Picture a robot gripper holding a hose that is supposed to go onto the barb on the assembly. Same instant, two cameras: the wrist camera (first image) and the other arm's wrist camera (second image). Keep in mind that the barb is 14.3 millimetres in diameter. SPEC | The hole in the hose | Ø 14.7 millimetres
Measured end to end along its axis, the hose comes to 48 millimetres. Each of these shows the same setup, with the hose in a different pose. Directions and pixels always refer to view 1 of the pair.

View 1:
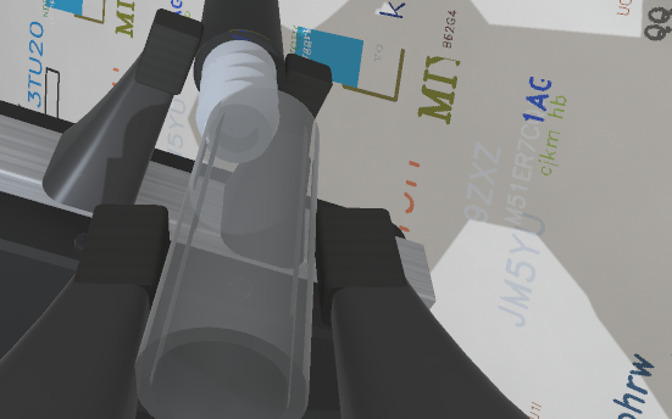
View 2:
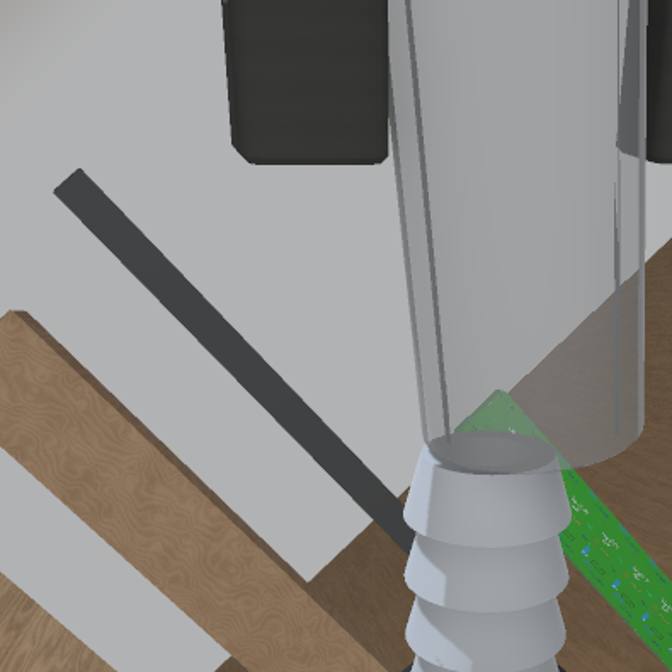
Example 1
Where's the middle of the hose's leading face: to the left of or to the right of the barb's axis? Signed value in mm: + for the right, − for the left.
+4.1
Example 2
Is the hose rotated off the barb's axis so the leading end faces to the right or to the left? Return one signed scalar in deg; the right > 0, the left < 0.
+6
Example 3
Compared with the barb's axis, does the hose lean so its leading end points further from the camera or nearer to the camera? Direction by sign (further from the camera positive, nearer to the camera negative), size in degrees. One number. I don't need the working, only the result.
-4
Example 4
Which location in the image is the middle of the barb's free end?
[237, 134]

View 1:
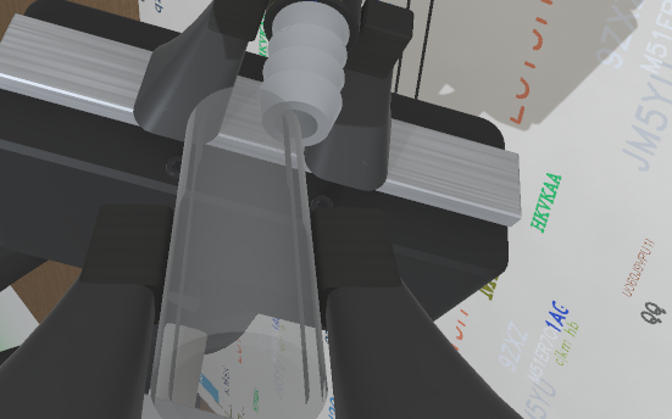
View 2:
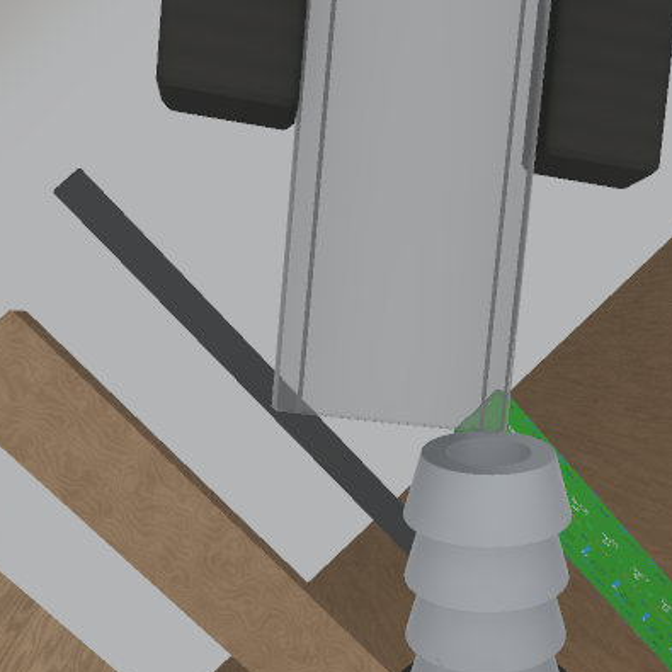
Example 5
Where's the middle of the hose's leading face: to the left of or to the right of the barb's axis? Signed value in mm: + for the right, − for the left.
-8.0
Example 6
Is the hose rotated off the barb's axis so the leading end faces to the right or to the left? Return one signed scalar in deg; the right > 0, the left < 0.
-7
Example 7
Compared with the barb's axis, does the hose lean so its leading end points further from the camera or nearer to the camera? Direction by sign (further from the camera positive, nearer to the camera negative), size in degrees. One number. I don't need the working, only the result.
+17
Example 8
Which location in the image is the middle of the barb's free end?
[295, 124]

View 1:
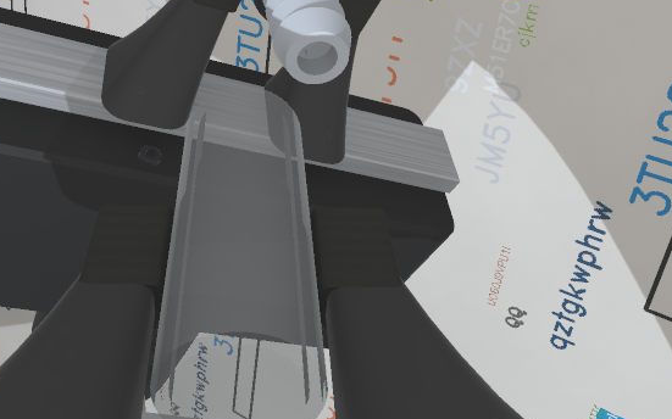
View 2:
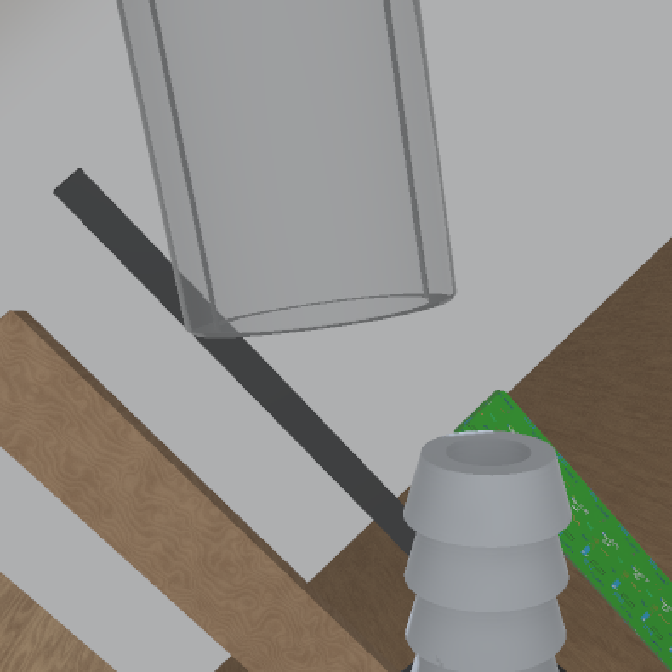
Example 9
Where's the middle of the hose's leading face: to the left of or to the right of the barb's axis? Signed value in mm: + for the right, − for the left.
-14.7
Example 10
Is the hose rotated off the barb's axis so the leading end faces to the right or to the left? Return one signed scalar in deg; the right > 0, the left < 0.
+4
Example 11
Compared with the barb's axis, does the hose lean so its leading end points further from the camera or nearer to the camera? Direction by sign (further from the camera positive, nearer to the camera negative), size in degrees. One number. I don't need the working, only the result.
+8
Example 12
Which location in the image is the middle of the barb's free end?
[317, 58]
